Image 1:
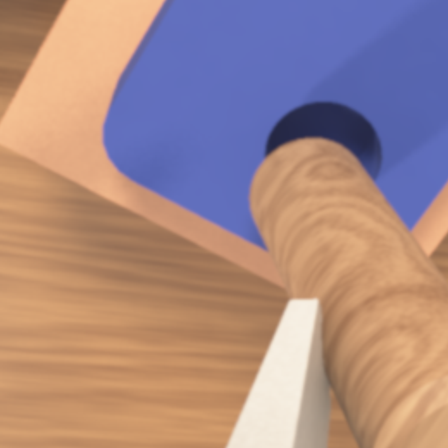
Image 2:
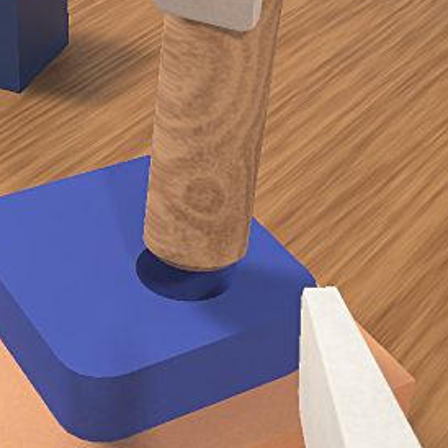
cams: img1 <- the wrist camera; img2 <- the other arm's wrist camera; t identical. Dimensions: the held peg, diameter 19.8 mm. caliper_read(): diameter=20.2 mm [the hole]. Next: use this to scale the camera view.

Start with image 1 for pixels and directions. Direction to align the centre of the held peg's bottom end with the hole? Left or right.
right

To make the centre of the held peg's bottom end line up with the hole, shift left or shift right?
right

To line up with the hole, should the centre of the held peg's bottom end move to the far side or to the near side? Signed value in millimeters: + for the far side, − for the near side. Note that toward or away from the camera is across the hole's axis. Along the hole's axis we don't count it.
-2.4

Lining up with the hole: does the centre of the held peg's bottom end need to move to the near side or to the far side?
near side

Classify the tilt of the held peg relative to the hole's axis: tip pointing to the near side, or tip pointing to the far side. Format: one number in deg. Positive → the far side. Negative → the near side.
1

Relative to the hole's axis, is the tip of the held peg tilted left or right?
left

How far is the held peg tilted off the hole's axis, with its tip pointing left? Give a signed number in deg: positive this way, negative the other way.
11
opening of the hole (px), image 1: (323, 156)
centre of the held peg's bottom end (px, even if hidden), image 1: (306, 190)
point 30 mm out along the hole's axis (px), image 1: (335, 236)
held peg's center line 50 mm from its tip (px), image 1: (393, 337)
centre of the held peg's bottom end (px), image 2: (194, 251)
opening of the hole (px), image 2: (186, 268)
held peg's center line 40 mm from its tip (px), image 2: (218, 48)
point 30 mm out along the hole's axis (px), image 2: (195, 139)
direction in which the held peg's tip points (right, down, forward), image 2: [-0.11, 0.87, 0.49]
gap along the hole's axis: 7.6 mm
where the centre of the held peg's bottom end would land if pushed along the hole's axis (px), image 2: (191, 282)
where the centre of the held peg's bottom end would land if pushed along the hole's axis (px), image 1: (304, 171)
